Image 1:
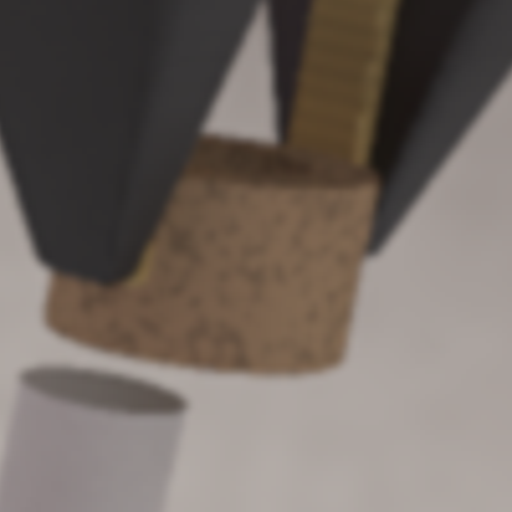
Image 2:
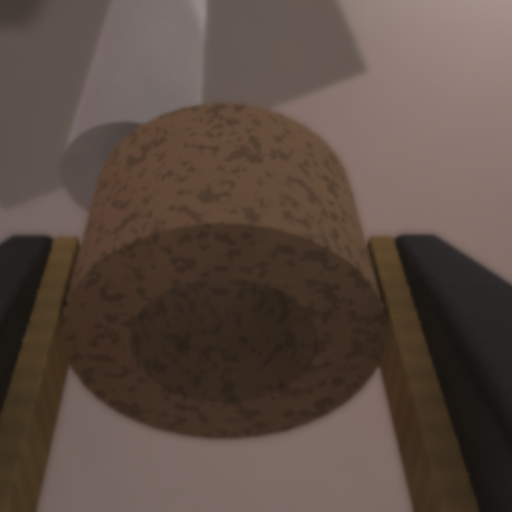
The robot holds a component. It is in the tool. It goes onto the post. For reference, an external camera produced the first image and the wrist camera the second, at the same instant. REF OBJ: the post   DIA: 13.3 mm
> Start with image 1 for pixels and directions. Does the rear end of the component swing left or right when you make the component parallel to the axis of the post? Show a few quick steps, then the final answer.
Leading end at (192, 341)
10 mm back along its center line: (214, 216)
If it were straight, that would be at (220, 217)
The difference has a component of 5.8 px left
At about 12.96 px/mm, that's 5.8 / 12.96 = 0.4 mm
Its rear end leans asin(0.4 / 10) = 2° that way, so its leading end points right
Final answer: Right
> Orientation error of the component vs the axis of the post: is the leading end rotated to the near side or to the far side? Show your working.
If it were straight, the component would be seen about 78° from end-on
It's seen about 80° from end-on
Its rear end leans 80 - 78 = 2° to the far side, so its leading end points to the near side
Final answer: Near side
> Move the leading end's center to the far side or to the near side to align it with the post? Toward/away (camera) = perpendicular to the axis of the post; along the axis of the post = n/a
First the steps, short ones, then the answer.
Image 1: leading end at (192, 341), post at (103, 390)
Image 2: leading end at (223, 209), post at (129, 176)
Let g be the gap along the axis, d the offset away from image 1's camera, and s the offset to the right in image 1
s ≈ 5.9 mm
In image 1 it looks 5.0 mm out along the axis: 0.97 g + 0.22 d = 5.0
In image 2 it looks 1.6 mm out along the axis: 0.68 g - 0.54 d + 0.5 s = 1.6
Solving: g = 3.6 mm, d = 7.0 mm
Final answer: Near side
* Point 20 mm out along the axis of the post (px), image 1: (158, 139)
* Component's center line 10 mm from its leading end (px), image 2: (223, 295)
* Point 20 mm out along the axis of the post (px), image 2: (96, 369)
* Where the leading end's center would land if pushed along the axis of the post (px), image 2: (223, 182)
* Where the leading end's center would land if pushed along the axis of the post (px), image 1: (182, 385)
